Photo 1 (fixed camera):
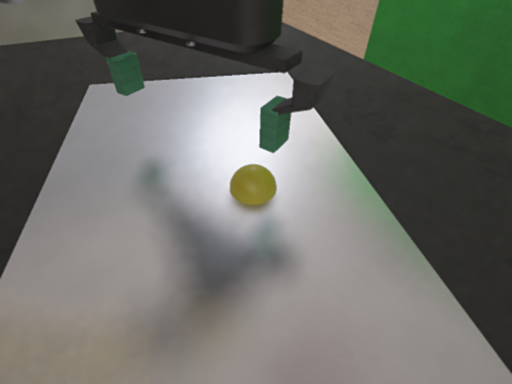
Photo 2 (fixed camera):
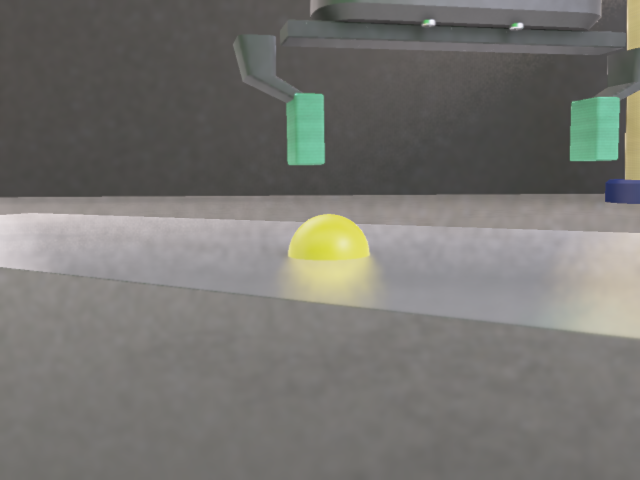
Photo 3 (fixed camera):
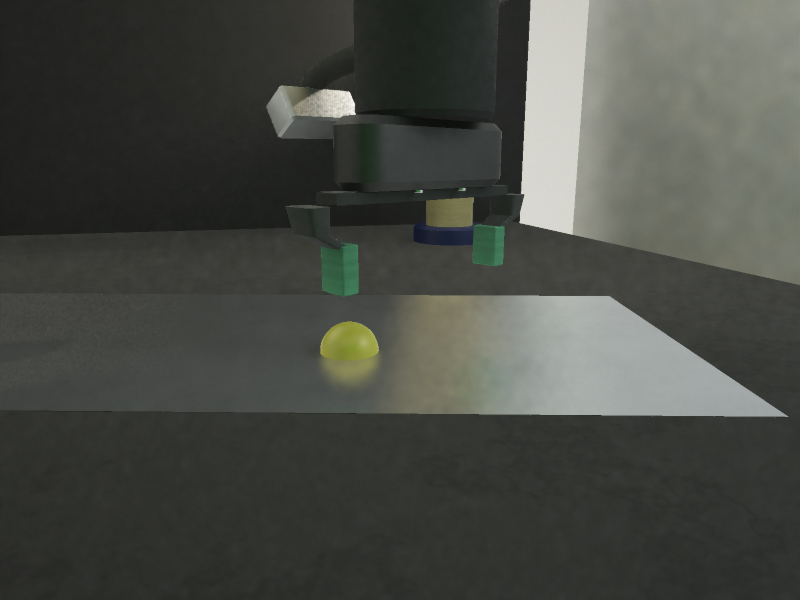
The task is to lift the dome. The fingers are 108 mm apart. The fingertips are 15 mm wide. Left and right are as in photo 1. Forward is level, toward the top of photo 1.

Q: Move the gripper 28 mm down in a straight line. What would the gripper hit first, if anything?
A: The dome
